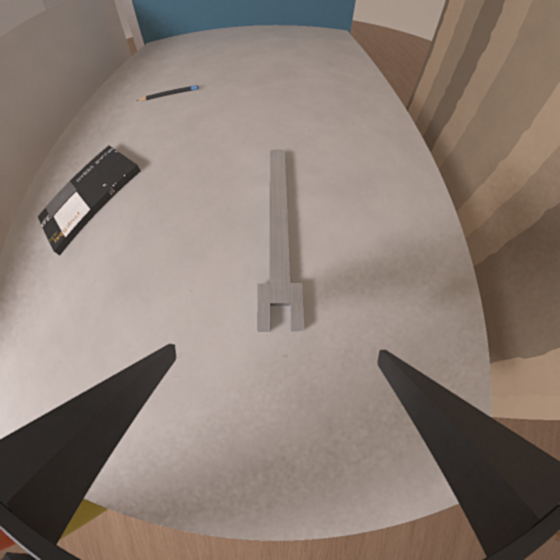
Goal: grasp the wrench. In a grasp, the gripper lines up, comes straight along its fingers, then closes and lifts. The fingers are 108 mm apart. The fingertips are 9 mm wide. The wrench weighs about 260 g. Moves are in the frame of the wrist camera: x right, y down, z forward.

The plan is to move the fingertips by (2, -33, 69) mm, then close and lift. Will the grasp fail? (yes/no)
yes
